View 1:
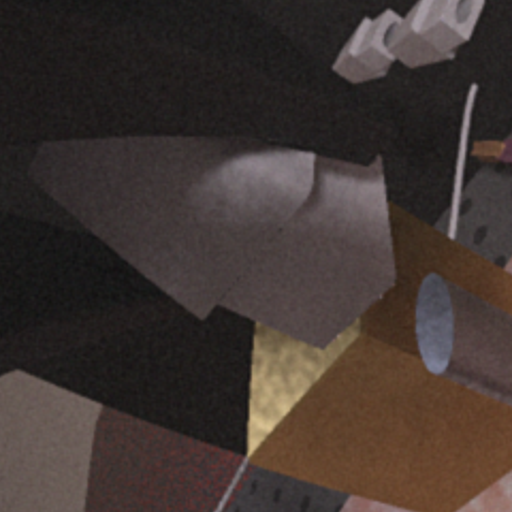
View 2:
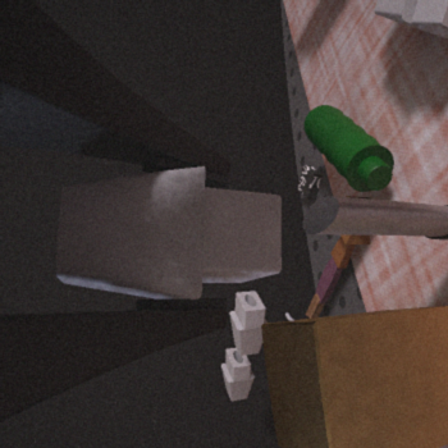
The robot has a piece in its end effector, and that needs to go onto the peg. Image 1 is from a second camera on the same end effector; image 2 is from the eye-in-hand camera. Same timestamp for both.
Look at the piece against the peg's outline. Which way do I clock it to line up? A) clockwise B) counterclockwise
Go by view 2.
B
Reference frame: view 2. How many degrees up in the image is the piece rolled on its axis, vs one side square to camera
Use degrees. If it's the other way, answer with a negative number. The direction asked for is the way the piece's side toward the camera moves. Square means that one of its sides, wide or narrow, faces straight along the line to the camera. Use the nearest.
+10.4
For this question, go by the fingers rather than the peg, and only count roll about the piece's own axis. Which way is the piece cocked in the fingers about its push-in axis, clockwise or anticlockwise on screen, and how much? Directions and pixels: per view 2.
anticlockwise, 1.7°
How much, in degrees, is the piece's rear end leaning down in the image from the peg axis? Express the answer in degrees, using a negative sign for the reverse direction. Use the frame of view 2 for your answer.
-4.0
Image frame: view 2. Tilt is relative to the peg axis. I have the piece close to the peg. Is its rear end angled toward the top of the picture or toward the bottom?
Top
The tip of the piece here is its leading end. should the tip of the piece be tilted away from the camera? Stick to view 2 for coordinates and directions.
no
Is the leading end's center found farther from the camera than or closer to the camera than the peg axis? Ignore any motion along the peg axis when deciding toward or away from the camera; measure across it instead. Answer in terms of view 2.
farther
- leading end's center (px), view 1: [351, 247]
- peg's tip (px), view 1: [433, 320]
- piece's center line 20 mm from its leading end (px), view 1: [249, 189]
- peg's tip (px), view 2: [319, 216]
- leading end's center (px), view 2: [257, 243]
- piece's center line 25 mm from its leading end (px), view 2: [164, 239]
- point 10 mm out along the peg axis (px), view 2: [281, 215]
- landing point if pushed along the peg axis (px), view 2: [299, 242]
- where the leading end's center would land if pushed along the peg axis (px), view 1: [409, 278]
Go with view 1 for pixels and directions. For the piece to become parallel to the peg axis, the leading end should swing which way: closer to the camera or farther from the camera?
closer
